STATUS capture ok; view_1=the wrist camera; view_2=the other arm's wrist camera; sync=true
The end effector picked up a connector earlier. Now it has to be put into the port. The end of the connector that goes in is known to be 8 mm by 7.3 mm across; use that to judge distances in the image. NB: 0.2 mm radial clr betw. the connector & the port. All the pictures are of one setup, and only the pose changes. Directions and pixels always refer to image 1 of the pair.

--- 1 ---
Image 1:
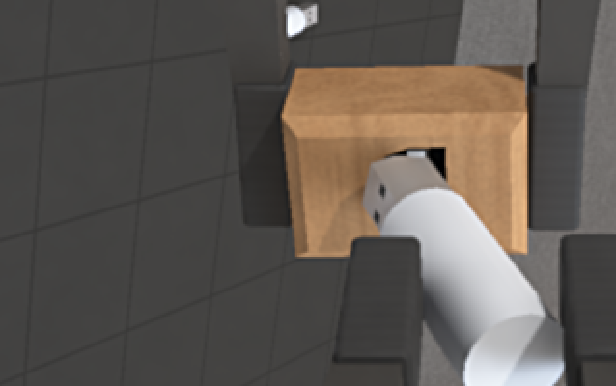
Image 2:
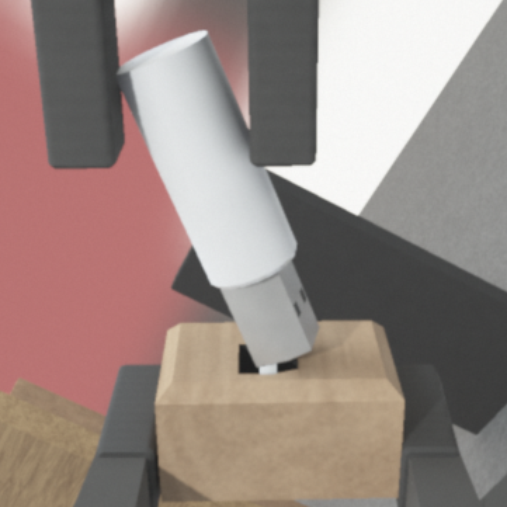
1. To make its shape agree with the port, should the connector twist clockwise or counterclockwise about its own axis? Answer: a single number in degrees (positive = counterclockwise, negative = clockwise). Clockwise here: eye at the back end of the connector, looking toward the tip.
15

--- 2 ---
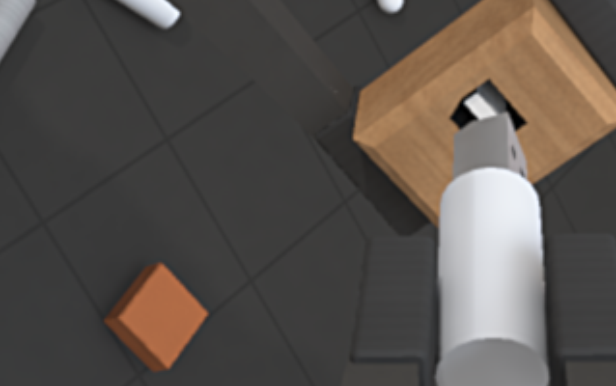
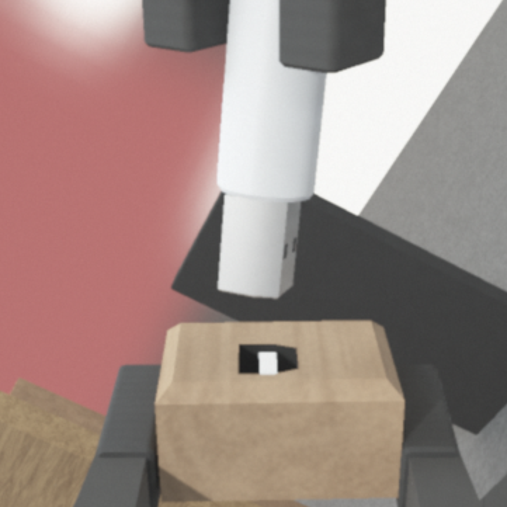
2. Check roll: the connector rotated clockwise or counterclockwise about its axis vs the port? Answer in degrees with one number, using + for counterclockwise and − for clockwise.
-20

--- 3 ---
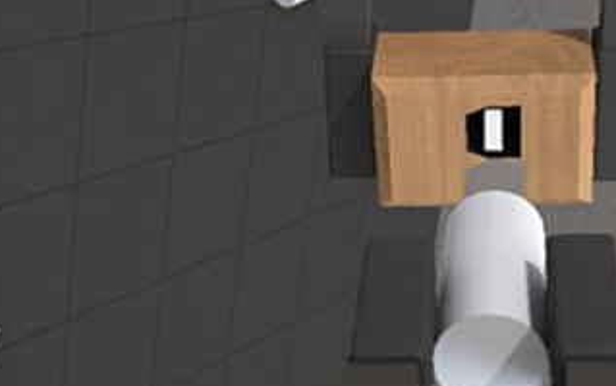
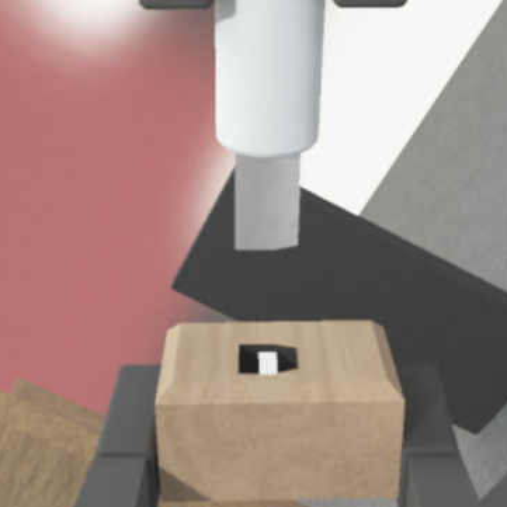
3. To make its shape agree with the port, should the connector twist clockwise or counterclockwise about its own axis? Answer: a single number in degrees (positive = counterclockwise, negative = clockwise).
0
